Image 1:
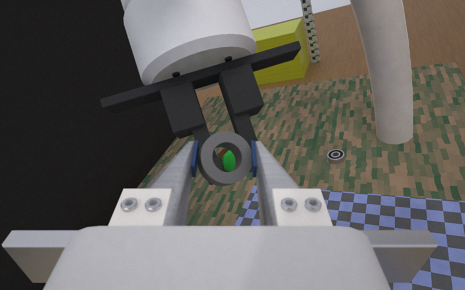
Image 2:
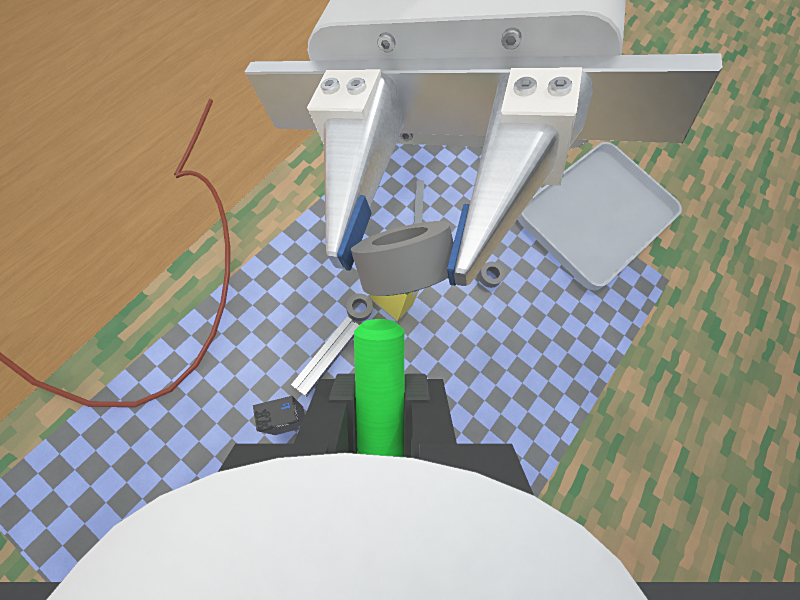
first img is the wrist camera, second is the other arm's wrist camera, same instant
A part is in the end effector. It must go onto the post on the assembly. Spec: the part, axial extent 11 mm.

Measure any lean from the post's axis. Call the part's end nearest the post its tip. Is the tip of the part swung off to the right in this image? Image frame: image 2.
Yes.
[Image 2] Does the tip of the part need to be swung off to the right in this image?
No.
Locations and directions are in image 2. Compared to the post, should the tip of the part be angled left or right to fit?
Left.
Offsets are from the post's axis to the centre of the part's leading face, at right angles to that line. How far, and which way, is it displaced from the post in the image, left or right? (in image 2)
8.1 mm right
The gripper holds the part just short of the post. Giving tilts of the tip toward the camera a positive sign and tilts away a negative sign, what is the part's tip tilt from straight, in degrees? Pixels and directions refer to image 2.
-5°
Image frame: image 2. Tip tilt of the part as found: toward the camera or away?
As found, the tip is tilted 5° away from the camera.
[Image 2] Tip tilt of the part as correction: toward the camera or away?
As correction, the tip should be tilted 5° toward the camera.
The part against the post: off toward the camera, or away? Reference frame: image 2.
toward the camera
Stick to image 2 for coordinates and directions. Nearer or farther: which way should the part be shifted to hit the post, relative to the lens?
Farther
